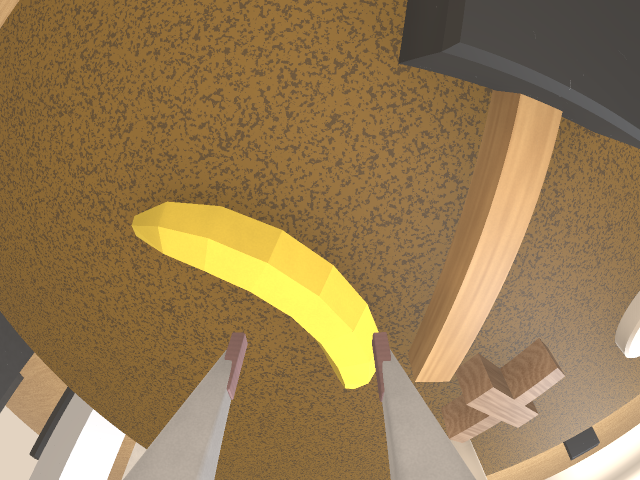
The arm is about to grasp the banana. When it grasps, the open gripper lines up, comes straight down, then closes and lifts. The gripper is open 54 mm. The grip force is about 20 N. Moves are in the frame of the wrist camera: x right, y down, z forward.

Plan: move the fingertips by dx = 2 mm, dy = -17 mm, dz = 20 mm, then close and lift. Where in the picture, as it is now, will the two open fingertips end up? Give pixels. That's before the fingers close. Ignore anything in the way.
(258, 293) and (370, 291)

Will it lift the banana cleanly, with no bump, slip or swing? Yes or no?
Yes

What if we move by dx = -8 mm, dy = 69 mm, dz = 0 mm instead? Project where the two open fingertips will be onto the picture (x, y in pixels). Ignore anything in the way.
(241, 459) and (347, 464)

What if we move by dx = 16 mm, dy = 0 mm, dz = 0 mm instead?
(284, 339) and (409, 336)
